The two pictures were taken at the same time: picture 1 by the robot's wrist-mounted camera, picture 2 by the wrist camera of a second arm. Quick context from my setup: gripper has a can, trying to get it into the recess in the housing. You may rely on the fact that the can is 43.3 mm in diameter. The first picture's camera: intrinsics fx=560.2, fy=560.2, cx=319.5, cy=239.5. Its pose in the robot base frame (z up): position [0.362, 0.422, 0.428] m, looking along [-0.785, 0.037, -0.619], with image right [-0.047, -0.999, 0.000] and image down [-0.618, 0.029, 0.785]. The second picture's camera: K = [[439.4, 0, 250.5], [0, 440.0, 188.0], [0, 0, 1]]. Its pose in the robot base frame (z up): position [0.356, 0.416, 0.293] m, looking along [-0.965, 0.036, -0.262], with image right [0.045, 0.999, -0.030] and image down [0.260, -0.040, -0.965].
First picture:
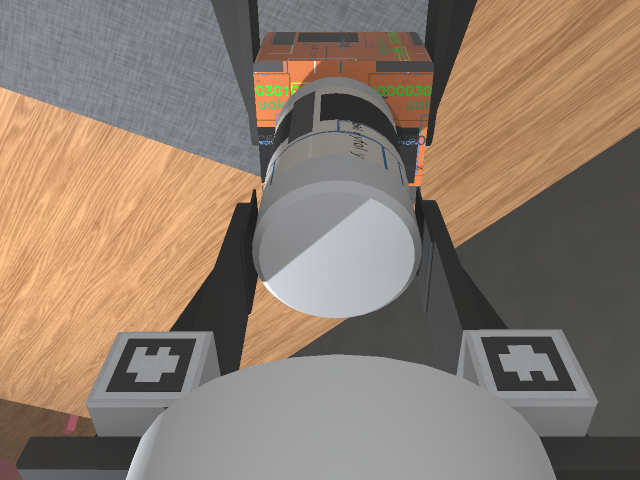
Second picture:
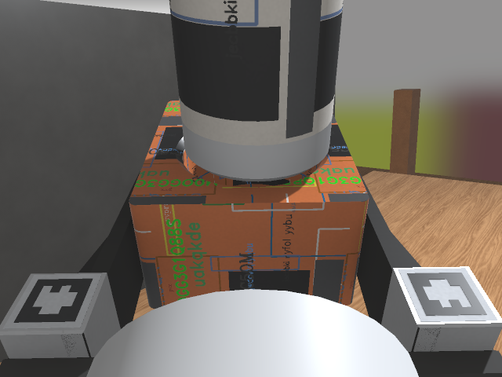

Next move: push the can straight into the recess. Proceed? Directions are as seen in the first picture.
No. Move the can 1 mm right and 6 mm away from the camera. Then push it straight in.
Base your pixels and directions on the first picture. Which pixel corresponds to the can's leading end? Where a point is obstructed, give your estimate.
(335, 133)
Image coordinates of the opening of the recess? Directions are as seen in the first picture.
(338, 145)
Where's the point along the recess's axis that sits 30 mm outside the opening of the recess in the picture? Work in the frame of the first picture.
(339, 184)
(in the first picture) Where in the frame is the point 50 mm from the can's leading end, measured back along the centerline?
(336, 202)
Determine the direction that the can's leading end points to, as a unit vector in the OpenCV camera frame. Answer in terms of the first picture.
[0.02, -0.57, 0.82]
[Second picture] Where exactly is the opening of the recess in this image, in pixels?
(252, 146)
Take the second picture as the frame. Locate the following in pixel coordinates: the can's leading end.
(256, 147)
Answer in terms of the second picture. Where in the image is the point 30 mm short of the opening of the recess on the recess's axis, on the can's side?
(251, 51)
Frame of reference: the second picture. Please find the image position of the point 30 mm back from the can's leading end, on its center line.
(256, 47)
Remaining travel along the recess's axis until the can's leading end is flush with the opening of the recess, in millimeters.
3 mm
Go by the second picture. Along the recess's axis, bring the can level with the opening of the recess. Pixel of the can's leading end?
(256, 156)
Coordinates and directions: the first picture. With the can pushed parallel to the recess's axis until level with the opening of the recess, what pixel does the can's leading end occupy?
(335, 130)
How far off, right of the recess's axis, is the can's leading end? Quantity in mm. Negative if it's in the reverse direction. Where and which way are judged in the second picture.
1
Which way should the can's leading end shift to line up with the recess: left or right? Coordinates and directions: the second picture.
Left
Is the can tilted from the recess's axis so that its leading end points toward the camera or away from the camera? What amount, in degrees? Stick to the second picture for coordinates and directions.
0°
